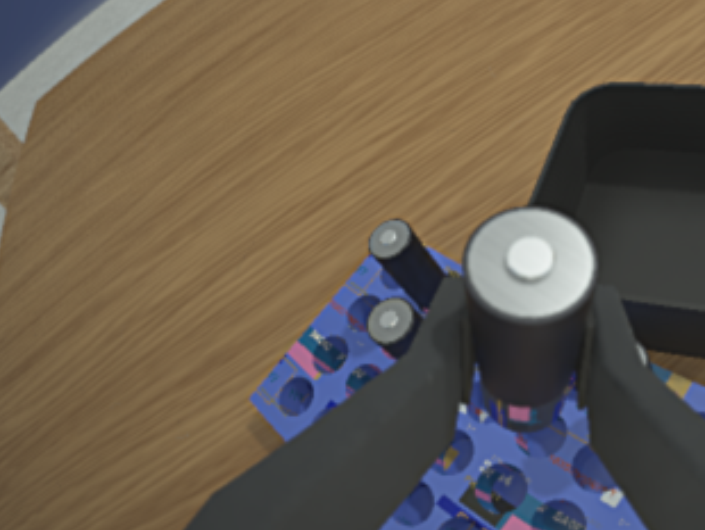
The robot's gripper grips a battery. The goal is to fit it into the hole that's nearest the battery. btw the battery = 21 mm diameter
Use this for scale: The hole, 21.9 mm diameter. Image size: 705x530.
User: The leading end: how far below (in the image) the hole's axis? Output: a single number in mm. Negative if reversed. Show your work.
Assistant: Leading end at [524, 394], hole at [598, 466]
Gap along the axis ≈ 92.6 mm
Pushed straight in, it lands at [592, 464]
Its miss has a component of 2.8 px up in the image
Scale that way ≈ 2.39 px/mm
Offset = 2.8 / 2.39 = 1.2 mm
So: -1.2

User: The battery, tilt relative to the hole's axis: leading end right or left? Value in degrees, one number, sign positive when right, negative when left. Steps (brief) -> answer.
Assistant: Leading end at [524, 394]
50 mm back along its center line: [527, 315]
If it were straight, that would be at [447, 310]
The difference has a component of 77.1 px right
At about 5.19 px/mm, that's 77.1 / 5.19 = 14.9 mm
Its back end leans asin(14.9 / 50) = 17° that way, so its leading end points left
So: -17

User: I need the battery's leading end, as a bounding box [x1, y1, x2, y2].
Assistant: [482, 357, 565, 433]

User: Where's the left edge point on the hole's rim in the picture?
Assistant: [571, 469]

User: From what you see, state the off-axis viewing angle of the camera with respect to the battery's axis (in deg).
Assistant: 17
